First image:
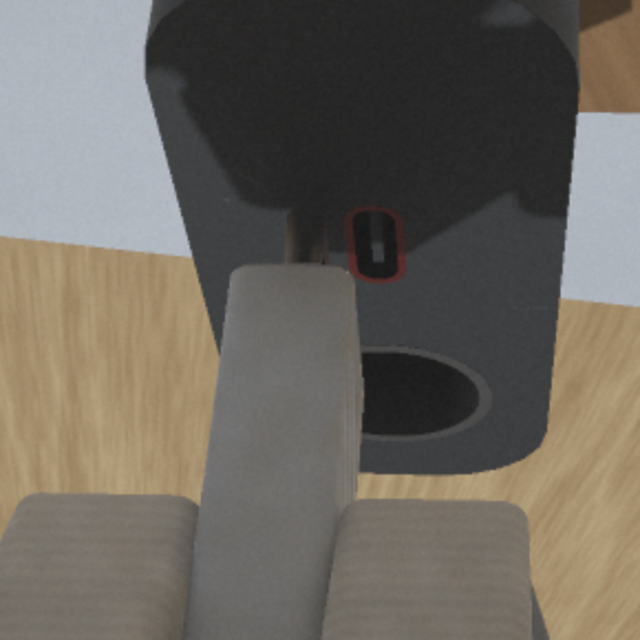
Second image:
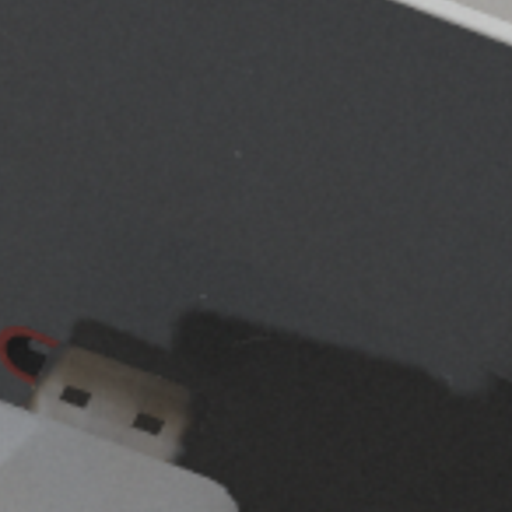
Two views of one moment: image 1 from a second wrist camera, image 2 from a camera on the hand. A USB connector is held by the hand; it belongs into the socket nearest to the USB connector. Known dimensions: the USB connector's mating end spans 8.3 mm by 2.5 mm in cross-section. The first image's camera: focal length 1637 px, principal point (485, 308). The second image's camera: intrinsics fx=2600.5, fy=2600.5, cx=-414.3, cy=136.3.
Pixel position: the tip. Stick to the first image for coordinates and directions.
(309, 245)

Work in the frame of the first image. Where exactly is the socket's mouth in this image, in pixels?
(375, 245)

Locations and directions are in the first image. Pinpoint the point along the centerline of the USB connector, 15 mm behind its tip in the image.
(290, 438)

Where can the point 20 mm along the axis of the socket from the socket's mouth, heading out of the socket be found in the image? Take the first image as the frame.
(356, 516)

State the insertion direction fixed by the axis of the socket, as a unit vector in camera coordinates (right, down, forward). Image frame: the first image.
[0.03, -0.86, 0.51]

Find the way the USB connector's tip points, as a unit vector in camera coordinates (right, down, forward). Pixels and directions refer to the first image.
[0.01, -0.80, 0.60]

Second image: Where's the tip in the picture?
(130, 379)

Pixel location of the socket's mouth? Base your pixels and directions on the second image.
(81, 380)

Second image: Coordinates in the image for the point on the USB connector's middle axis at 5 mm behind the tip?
(96, 451)

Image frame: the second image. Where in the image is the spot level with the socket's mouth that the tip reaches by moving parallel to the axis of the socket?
(148, 352)

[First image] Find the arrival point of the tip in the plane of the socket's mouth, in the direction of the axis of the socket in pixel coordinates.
(312, 219)

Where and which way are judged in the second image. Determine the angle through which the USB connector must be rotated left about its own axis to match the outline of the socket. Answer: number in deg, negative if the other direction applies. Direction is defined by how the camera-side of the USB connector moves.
0

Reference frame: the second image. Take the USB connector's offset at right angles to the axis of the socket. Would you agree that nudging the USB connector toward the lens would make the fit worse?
Yes

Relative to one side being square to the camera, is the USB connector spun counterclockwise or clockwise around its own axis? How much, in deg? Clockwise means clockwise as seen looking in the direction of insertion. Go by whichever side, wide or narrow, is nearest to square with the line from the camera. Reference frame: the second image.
8° counterclockwise

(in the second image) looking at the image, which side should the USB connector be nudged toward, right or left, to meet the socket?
left

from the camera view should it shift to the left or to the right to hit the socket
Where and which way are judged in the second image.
to the left
